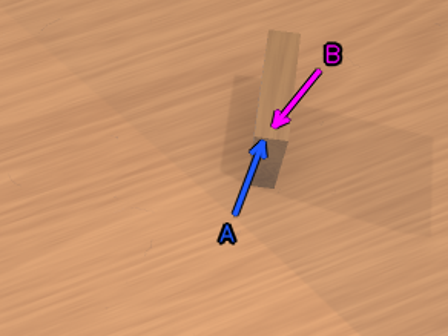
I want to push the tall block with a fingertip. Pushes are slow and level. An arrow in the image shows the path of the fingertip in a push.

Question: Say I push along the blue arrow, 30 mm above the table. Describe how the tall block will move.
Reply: It slides along with almost no turn.
